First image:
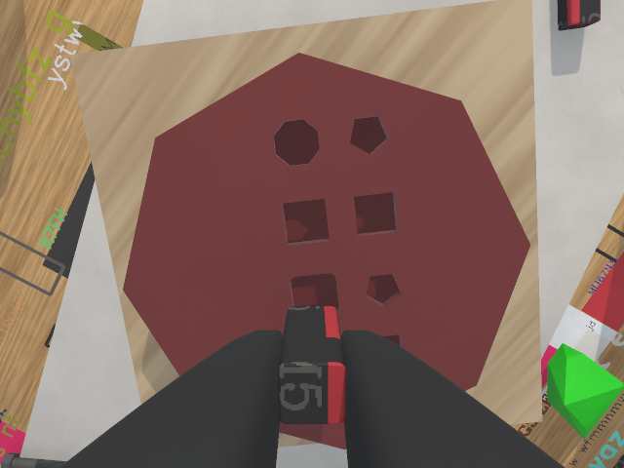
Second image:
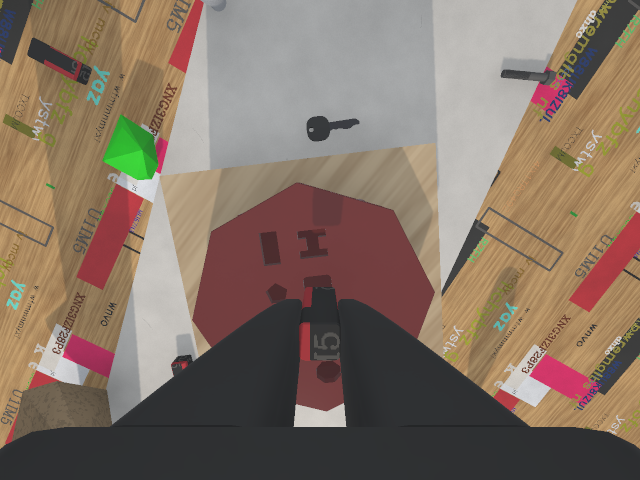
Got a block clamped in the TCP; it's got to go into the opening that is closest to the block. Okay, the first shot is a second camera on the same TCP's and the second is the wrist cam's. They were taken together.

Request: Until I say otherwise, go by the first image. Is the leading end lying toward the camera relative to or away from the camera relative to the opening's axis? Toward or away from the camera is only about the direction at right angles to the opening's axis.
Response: Away
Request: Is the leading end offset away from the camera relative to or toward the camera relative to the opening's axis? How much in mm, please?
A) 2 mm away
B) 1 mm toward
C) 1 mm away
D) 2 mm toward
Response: A
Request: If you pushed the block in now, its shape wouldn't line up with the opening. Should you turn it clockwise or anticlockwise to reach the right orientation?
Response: Turn it anticlockwise.
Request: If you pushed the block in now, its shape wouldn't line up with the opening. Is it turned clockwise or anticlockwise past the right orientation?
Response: It's turned clockwise past it.
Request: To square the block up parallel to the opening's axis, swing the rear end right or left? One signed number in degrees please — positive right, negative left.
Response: -1
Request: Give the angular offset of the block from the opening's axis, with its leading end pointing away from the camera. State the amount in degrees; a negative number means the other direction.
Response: 0
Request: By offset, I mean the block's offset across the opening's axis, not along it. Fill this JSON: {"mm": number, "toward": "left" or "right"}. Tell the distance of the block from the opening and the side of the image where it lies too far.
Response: {"mm": 1, "toward": "left"}
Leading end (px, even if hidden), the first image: (312, 329)
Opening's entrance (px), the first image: (314, 297)
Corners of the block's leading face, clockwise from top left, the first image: (288, 306), (335, 306), (335, 351), (288, 351)
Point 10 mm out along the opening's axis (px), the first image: (314, 307)
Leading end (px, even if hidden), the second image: (319, 301)
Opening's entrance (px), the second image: (318, 289)
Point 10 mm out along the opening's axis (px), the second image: (318, 296)
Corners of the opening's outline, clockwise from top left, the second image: (302, 277), (330, 274), (333, 300), (306, 303)
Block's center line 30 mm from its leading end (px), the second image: (319, 334)
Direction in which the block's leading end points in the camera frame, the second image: [0.00, -0.19, 0.98]
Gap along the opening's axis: 21 mm
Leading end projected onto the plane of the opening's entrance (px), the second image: (319, 285)
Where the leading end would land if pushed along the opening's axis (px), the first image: (312, 303)
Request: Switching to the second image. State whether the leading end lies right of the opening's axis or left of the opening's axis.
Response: Right
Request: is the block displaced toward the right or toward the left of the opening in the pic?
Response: toward the right
